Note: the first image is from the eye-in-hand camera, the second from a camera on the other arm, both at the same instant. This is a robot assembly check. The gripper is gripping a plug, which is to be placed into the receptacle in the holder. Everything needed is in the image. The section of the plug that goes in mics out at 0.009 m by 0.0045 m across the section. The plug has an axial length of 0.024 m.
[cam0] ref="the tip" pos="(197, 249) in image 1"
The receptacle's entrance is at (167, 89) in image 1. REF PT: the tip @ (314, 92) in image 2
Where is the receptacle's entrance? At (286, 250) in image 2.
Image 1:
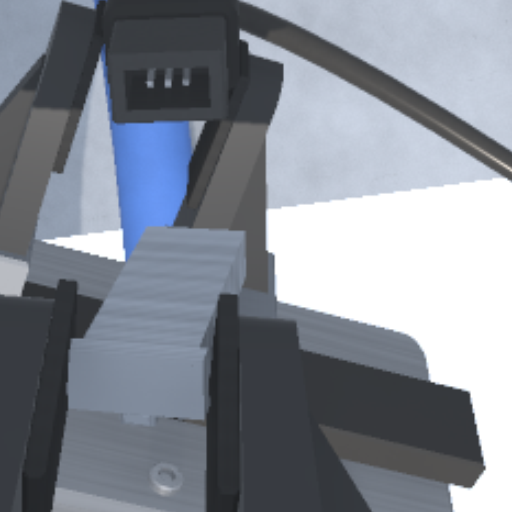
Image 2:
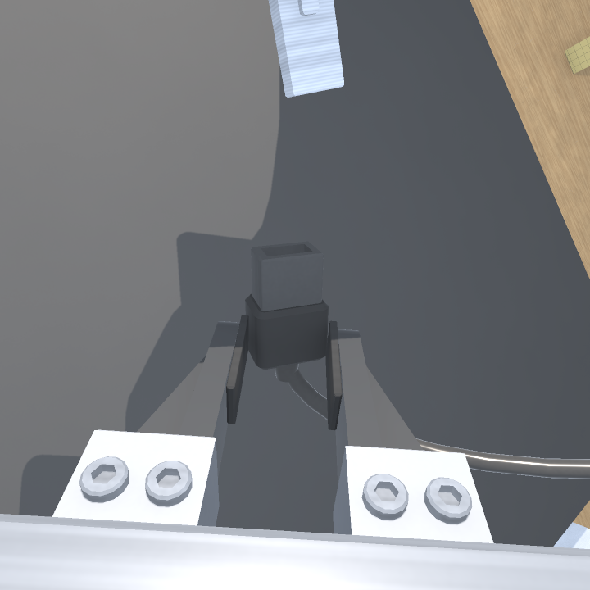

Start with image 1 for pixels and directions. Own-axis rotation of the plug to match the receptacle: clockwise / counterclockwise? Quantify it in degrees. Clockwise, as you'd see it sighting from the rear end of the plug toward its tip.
0°

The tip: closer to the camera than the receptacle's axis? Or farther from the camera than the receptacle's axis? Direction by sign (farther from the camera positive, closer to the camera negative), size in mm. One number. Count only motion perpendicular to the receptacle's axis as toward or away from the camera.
3.0

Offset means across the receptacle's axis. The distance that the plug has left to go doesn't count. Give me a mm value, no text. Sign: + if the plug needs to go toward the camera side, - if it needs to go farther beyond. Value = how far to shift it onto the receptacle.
3.0

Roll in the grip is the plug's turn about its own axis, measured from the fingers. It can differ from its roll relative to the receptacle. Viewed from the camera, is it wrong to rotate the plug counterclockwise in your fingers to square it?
Yes

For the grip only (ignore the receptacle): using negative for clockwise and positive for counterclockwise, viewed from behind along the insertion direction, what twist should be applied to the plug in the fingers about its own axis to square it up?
-7°

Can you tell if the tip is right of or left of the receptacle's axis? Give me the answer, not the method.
Right

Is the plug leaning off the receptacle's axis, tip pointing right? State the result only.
Yes

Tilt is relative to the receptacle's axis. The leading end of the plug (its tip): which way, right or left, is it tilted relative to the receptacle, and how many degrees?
Right, 10°

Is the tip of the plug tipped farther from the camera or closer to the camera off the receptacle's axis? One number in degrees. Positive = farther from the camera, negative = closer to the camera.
5

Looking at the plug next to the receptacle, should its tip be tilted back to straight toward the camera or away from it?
Its tip should be tilted back toward the camera.
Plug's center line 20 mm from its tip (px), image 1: (146, 358)
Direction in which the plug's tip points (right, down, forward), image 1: [0.22, -0.41, 0.88]
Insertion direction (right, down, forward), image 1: [0.05, -0.51, 0.86]
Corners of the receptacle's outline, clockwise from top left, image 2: (260, 248), (304, 243), (313, 251), (267, 256)
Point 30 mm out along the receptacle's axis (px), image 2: (287, 82)
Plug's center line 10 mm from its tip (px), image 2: (304, 24)
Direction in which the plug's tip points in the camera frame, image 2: [0.18, 0.90, 0.39]
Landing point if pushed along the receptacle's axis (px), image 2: (310, 253)
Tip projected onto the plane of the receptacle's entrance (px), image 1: (202, 116)

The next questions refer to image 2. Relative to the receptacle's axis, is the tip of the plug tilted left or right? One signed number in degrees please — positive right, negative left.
11

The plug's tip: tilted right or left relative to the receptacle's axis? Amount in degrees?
Right, 11°
